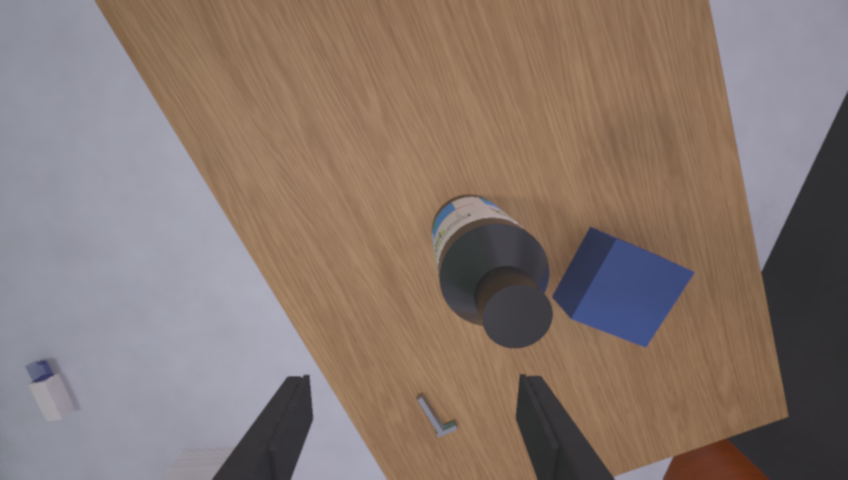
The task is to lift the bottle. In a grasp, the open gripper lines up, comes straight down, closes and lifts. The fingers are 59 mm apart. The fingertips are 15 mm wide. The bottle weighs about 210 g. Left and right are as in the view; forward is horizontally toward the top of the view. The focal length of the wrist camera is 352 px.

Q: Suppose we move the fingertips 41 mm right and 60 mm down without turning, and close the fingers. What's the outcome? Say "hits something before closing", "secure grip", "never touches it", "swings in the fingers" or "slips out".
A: secure grip

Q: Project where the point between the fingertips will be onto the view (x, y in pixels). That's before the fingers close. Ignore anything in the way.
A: [504, 303]

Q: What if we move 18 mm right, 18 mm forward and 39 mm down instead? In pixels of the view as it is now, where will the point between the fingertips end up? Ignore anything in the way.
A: [463, 283]

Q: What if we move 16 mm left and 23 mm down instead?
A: [370, 351]

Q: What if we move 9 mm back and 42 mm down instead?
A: [415, 342]
